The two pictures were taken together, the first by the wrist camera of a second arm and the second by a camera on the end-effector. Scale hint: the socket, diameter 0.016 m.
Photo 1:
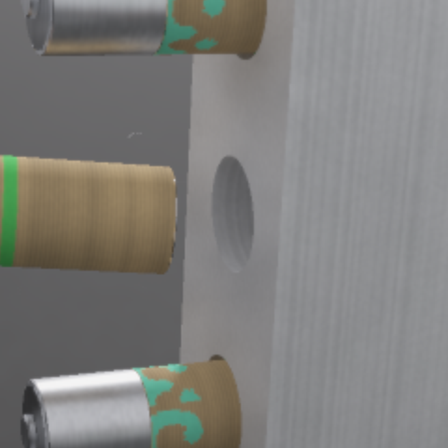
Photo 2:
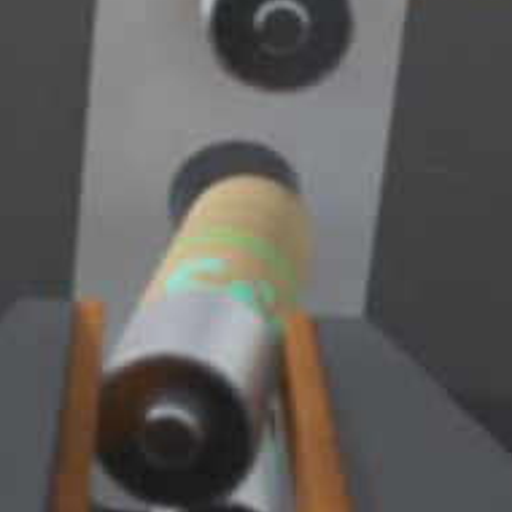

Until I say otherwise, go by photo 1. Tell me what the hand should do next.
Tilt the gripped battery's rear end 7 deg toward the bottom of the picture and 9 deg to the near side, pivoting on its tip. Shift the gripped battery 1 mm to the far side. Then slide it straight in.
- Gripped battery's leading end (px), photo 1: (168, 220)
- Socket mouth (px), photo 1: (232, 214)
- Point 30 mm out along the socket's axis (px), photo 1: (13, 227)
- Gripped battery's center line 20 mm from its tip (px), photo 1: (15, 211)
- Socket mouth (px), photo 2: (235, 204)
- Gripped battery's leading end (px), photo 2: (250, 236)
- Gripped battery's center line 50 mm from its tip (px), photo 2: (171, 432)
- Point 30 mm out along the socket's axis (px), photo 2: (249, 318)
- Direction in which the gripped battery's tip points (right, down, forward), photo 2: [0.23, -0.21, 0.95]
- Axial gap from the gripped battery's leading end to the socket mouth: 9 mm
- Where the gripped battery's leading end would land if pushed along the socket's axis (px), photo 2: (245, 205)
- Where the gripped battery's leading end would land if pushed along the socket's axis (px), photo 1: (235, 216)
